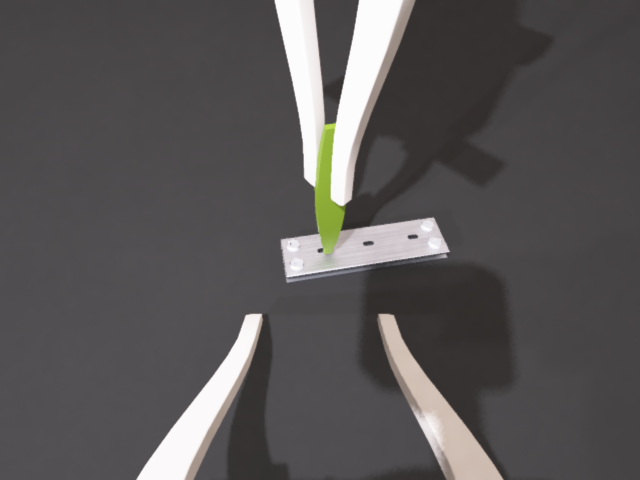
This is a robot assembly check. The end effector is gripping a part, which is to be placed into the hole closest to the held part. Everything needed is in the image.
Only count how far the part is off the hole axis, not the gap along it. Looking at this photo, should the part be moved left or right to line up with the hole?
It should be moved left.

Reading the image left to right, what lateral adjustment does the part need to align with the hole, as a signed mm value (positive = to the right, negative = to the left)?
-2 mm

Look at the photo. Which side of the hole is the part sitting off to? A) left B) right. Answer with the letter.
B

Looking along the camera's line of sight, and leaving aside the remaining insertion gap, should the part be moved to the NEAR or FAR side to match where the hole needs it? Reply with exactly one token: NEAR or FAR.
FAR

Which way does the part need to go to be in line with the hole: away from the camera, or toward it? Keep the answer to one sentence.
It needs to go away from the camera.

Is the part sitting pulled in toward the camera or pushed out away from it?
Pulled in toward the camera, 2 mm.

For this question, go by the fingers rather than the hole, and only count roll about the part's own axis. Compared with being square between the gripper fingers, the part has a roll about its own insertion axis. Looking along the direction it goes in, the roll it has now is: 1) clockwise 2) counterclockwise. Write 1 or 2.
1

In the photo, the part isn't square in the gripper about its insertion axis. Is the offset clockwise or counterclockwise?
Clockwise

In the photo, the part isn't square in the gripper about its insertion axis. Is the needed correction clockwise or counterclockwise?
Counterclockwise
